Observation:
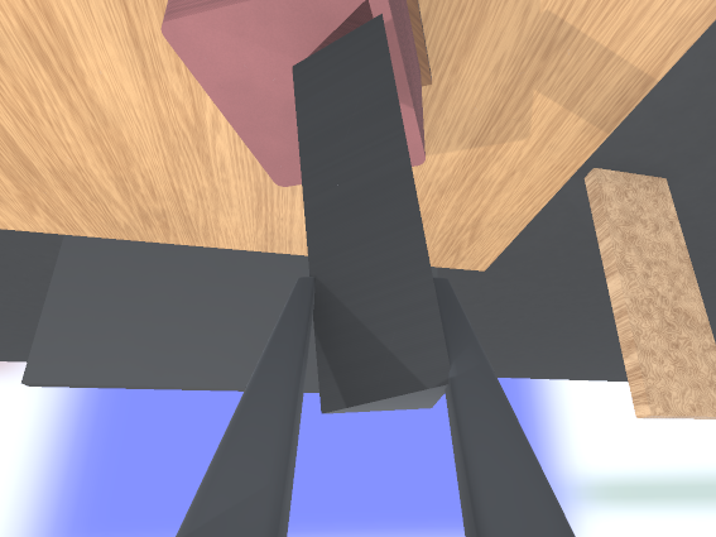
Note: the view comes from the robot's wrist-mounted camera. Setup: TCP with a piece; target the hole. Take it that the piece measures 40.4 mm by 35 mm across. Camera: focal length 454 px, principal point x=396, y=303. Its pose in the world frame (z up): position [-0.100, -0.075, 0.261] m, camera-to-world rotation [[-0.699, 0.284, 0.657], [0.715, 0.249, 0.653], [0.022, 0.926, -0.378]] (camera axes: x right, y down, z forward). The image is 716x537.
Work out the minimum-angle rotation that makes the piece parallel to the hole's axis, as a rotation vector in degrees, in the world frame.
[6, 4, 0]
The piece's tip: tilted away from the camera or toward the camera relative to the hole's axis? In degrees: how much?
Toward, 0.1°
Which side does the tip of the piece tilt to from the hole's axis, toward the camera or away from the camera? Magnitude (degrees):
Toward, 0.1°
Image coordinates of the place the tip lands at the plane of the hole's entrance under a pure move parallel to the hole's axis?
x=351, y=50
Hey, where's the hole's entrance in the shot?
x=353, y=53
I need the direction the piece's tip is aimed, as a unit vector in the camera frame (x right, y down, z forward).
[-0.14, -0.92, 0.36]
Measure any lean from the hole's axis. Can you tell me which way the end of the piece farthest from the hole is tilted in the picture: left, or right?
Right
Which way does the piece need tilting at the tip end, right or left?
Right
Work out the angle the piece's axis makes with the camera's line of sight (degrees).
40.7°
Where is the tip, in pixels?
x=351, y=63
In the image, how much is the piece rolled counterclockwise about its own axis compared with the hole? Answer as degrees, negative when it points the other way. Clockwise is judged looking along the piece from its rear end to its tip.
-15.9
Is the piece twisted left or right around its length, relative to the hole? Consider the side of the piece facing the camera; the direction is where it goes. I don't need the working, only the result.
Right
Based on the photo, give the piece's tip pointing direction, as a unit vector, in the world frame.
[0.07, -0.10, -0.99]
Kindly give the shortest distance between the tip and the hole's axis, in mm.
1.5 mm
